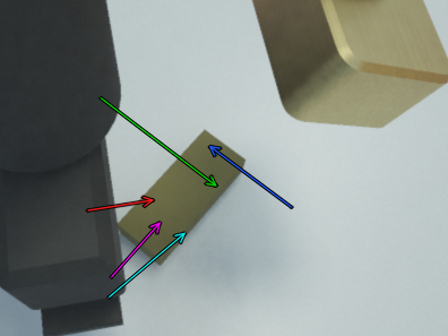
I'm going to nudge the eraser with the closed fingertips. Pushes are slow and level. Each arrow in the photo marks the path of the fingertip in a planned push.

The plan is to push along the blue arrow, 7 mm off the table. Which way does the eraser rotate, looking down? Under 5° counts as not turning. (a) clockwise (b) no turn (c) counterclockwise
c

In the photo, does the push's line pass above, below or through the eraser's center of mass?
Above it

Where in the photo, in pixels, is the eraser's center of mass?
(182, 196)

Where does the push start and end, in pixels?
From (291, 207) to (210, 146)
